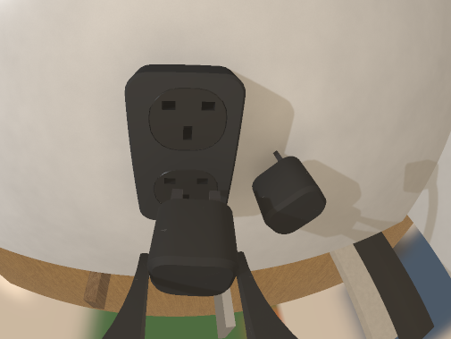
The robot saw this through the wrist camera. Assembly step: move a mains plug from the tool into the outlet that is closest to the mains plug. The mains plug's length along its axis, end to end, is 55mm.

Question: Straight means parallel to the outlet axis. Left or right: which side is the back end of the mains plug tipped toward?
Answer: Left
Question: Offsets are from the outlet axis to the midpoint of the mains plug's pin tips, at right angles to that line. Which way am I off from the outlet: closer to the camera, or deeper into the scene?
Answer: Closer to the camera.
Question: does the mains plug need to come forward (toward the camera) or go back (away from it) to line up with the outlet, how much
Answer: back, 6 mm
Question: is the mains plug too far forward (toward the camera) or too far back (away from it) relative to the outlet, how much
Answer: too far forward, 6 mm
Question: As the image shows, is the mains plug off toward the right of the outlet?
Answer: Yes
